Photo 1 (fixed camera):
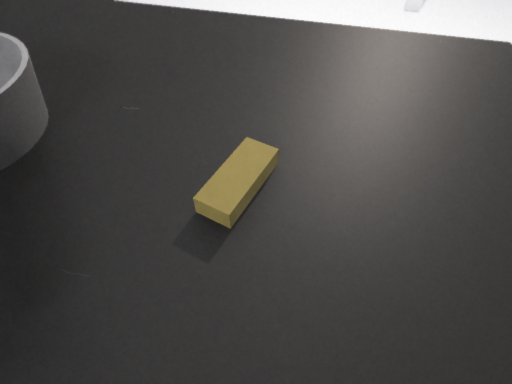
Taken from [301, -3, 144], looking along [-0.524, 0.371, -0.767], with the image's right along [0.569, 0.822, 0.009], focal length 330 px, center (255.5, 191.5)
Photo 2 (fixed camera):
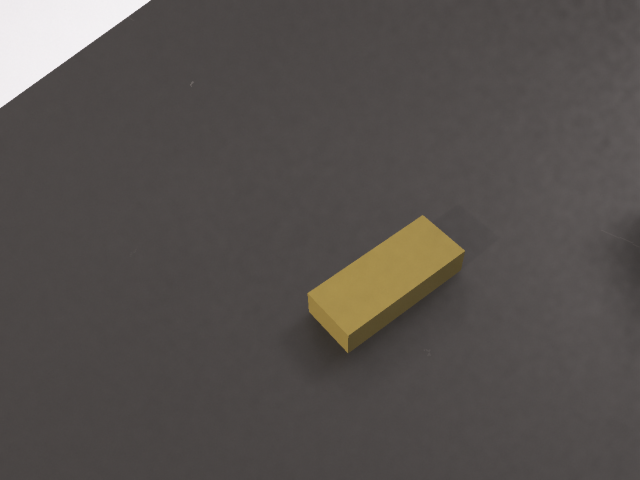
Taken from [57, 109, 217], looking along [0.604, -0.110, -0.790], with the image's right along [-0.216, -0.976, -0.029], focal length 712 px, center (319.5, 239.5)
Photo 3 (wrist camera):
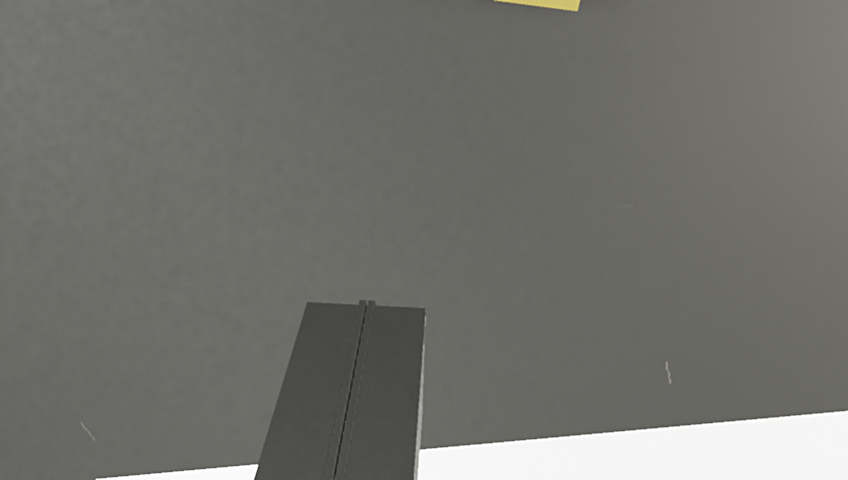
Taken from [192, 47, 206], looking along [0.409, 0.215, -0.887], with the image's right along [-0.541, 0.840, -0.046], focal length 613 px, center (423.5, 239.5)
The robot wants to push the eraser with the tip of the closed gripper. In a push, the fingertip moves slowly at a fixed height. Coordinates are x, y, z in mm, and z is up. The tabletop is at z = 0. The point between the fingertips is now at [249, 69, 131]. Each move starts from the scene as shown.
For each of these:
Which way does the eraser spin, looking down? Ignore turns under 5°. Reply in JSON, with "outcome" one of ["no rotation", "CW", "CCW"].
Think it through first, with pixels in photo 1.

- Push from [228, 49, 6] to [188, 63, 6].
Center of mass: [239, 179]
Path: [256, 232] to [235, 171]
The line of the push goes through the center of mass.
The fingertip meets that side 45° from head-on, so it slides along it, and the force ends up left of the center of mass.
That turns it clockwise.
Answer: {"outcome": "CW"}

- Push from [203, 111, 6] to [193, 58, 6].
Center of mass: [239, 179]
Path: [317, 153] to [234, 179]
The line of the push goes through the center of mass.
The fingertip meets that side 53° from head-on, so it slides along it, and the force ends up right of the center of mass.
That turns it counterclockwise.
Answer: {"outcome": "CCW"}
